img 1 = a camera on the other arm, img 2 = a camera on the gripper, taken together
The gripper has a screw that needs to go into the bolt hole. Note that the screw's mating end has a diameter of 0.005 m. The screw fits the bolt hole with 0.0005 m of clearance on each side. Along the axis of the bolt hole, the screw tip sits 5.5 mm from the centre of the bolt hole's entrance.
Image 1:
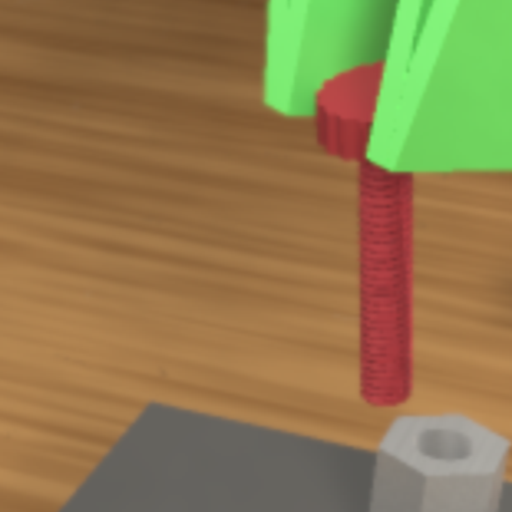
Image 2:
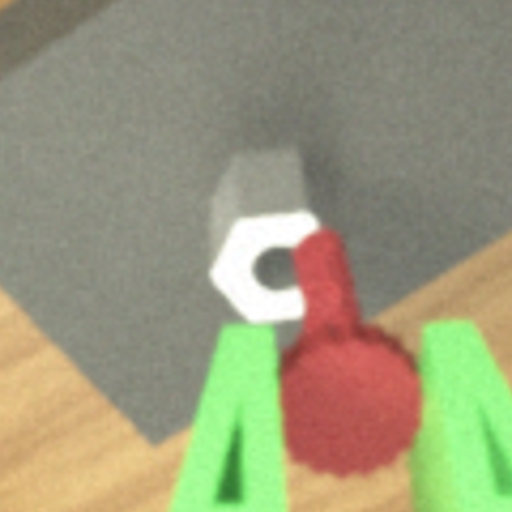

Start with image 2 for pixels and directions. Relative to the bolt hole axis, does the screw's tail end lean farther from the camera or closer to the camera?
closer

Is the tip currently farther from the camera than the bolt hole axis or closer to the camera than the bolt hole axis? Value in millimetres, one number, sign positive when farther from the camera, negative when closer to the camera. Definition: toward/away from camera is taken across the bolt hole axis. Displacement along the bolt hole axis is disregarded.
-4.9

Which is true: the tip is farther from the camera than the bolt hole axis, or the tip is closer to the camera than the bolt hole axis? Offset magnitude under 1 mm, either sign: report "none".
closer
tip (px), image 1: (386, 393)
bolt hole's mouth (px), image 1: (444, 444)
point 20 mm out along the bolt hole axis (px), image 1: (474, 257)
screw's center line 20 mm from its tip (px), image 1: (385, 210)
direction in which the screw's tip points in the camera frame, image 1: [0.16, 0.76, 0.63]
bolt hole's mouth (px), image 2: (279, 268)
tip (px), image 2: (319, 251)
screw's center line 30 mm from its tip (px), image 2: (346, 401)
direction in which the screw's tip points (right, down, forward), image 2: [0.01, -0.19, 0.98]
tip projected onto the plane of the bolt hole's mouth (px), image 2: (314, 221)
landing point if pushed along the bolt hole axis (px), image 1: (379, 442)
